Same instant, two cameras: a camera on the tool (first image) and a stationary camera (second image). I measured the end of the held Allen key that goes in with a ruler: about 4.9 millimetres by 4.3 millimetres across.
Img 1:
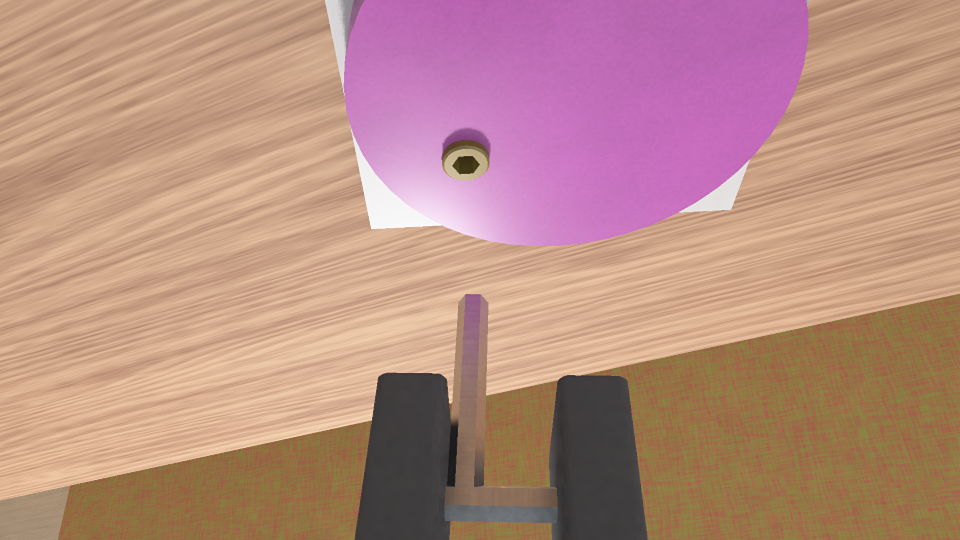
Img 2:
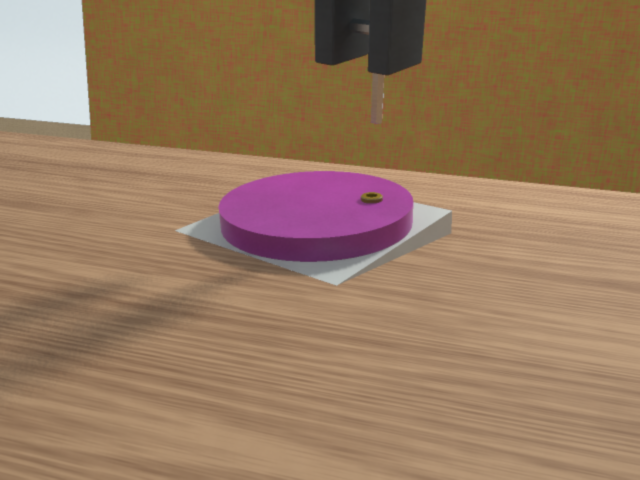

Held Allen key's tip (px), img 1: x=473, y=301
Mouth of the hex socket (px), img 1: x=466, y=165
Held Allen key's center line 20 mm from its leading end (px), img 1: x=468, y=407
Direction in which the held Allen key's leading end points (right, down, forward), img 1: [0.03, -0.74, 0.67]
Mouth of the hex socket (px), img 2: x=371, y=195
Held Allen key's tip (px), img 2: x=376, y=122
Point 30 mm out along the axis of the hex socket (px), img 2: x=372, y=121
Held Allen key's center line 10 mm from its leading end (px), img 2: x=377, y=96
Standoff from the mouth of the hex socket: 2.9 cm
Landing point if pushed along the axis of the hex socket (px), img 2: x=375, y=193
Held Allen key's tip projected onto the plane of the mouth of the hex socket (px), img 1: x=465, y=175
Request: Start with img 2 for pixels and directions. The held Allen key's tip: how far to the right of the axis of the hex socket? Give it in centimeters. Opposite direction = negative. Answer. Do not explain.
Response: 0.2
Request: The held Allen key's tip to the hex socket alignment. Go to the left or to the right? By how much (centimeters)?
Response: 0.2 cm left
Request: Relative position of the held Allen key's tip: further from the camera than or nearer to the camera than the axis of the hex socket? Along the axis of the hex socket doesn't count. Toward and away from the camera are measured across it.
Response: Further
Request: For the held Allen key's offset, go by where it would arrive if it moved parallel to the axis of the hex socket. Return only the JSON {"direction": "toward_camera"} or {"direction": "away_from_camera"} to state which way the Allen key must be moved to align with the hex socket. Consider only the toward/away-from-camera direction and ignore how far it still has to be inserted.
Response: {"direction": "toward_camera"}
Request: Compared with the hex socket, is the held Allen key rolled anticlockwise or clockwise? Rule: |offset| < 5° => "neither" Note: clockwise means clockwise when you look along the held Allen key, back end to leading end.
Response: neither
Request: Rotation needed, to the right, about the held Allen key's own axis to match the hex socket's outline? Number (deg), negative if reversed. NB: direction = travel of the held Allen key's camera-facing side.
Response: 0
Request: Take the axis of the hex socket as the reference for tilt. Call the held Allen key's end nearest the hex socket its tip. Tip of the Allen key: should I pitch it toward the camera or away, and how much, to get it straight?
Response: Toward, 6°
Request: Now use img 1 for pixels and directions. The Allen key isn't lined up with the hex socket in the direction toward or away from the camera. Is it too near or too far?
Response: Too far
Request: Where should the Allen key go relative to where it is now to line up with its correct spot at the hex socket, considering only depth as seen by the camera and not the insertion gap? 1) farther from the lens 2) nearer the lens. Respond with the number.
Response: 2
